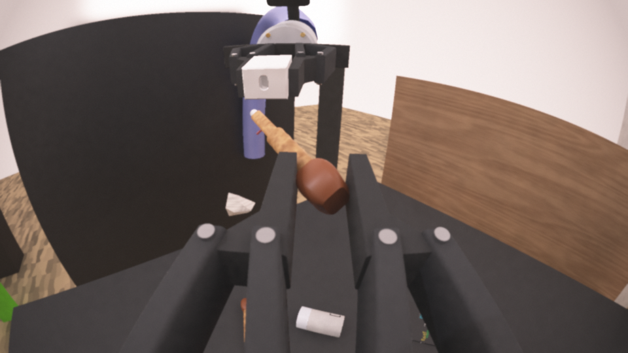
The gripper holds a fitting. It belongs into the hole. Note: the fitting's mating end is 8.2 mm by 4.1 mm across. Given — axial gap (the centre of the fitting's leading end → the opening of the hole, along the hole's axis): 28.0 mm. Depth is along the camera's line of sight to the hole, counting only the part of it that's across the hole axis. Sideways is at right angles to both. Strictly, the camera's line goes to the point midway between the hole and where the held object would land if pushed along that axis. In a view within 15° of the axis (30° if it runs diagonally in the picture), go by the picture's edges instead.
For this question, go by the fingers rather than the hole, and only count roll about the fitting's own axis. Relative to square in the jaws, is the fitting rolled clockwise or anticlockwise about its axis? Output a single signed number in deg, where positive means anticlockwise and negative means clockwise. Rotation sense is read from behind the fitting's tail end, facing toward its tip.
30
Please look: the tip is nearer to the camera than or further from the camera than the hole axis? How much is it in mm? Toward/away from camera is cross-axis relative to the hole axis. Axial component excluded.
further, 7.8 mm
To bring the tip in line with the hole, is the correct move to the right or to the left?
left
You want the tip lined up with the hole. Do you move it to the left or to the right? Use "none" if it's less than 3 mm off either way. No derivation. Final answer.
left
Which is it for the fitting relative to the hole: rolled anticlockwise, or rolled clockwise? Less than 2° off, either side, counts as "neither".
anticlockwise
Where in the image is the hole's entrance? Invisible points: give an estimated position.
(263, 82)
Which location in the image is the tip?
(255, 115)
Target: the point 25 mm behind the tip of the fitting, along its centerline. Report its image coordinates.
(275, 136)
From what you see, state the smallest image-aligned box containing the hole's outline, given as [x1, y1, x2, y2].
[259, 75, 268, 89]
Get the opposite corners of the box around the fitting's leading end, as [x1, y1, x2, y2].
[250, 109, 260, 120]
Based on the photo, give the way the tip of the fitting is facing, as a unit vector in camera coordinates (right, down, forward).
[-0.54, -0.57, 0.62]
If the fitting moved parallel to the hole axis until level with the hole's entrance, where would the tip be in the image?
(264, 96)
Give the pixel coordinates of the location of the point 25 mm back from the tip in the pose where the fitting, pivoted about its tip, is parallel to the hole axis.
(244, 139)
